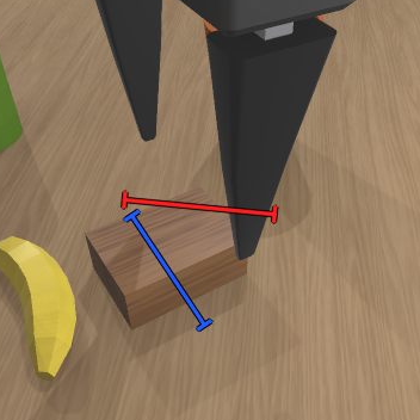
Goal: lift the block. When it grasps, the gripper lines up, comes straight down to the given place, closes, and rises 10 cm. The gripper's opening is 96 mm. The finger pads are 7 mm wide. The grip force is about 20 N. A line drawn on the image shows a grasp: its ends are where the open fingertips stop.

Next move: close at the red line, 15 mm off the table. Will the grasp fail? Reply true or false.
true
